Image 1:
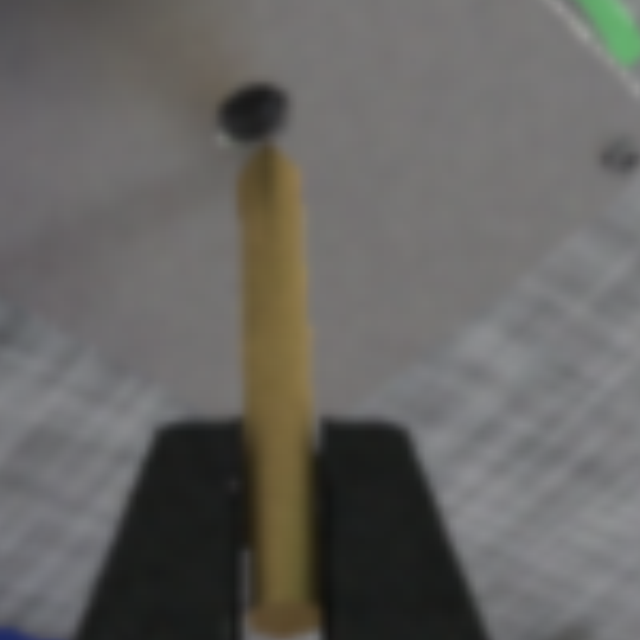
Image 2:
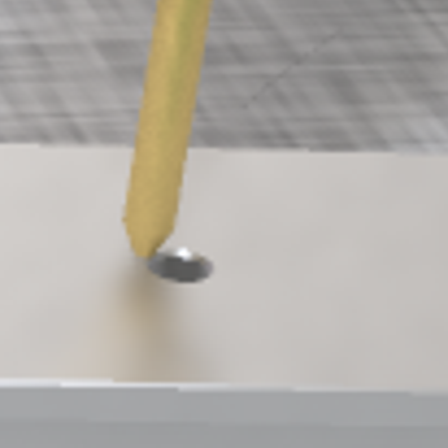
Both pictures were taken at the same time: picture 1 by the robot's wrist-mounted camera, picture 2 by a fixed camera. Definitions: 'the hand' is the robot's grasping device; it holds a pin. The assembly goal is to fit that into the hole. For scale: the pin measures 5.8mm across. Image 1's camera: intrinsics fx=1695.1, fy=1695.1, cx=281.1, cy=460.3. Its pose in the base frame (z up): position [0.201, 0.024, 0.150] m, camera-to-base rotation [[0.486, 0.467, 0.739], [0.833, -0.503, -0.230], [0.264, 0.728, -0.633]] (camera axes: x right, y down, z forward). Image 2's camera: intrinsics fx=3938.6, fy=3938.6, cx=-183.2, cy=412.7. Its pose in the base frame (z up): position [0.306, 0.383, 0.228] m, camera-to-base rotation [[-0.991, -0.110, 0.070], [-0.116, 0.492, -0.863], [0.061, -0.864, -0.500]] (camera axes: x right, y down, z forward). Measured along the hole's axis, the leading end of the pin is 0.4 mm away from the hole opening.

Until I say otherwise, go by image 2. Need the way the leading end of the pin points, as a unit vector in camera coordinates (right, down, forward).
[-0.13, 0.95, 0.28]
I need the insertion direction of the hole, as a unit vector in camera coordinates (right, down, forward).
[-0.06, 0.86, 0.50]
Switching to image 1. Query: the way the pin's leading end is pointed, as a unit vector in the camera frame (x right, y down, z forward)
[-0.03, -0.81, 0.59]
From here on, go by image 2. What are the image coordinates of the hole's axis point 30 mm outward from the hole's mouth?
(211, 13)
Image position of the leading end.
(143, 255)
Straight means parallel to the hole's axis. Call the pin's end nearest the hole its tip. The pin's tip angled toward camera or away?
toward
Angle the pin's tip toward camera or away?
away
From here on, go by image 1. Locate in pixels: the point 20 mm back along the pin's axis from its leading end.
(274, 317)
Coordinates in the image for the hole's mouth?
(253, 118)
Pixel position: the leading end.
(268, 153)
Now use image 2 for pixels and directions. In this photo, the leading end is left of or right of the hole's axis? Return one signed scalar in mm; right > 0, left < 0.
-4
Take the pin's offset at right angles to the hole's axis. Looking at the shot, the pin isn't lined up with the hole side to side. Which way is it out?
Left
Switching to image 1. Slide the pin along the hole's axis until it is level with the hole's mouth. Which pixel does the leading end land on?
(267, 150)
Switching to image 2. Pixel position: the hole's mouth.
(180, 266)
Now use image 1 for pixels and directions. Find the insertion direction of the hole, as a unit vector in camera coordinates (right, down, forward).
[-0.26, -0.73, 0.63]
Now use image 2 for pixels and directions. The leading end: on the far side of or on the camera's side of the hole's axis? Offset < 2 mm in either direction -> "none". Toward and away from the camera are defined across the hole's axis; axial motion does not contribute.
none
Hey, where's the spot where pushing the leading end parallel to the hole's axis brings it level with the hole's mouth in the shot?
(143, 258)
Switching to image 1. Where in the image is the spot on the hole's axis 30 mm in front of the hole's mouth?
(349, 345)
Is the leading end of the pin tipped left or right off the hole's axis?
Right
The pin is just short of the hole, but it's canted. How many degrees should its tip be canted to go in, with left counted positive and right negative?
+14°
